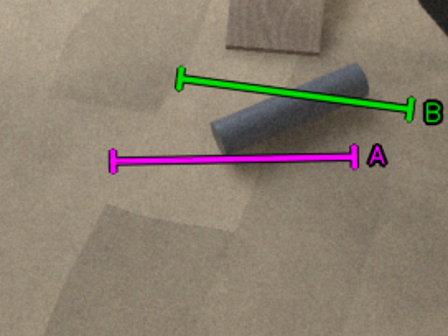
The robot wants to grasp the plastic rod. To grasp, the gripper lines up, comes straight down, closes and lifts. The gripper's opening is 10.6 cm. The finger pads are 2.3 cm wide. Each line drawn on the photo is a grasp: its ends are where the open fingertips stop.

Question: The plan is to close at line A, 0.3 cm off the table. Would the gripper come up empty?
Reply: Yes
